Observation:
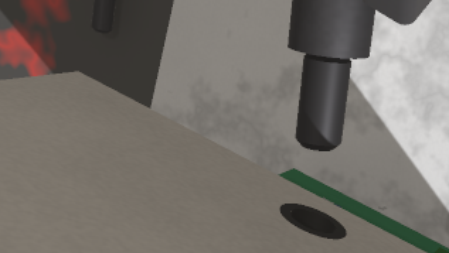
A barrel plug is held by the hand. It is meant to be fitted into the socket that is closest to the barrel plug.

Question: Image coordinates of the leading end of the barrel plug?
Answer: [317, 146]

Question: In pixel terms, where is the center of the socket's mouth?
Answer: [313, 221]

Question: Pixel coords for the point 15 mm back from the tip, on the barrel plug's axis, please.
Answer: [332, 14]

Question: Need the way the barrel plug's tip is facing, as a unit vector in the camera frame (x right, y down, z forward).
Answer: [-0.12, 0.90, 0.42]

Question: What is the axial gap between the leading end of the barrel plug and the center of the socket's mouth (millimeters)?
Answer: 6.9 mm

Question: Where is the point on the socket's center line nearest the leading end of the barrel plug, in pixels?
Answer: [335, 167]

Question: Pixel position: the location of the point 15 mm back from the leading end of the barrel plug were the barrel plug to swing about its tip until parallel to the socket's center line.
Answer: [366, 24]

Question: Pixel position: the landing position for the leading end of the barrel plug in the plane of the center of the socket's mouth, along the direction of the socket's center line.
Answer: [296, 198]

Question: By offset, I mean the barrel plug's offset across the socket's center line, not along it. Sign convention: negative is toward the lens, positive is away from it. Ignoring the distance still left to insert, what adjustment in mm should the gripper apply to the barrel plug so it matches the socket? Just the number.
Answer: -5.1

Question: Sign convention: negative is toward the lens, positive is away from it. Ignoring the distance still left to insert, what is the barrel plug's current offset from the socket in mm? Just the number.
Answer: 5.1

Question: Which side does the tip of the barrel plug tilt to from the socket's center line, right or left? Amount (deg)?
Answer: Right, 15°

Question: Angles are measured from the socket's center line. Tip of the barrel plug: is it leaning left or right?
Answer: Right.

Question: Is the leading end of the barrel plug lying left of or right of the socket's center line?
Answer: Left

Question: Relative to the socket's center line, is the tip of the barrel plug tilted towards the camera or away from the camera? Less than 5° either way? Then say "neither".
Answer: neither

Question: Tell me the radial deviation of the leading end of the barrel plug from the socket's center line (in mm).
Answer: 5.9 mm
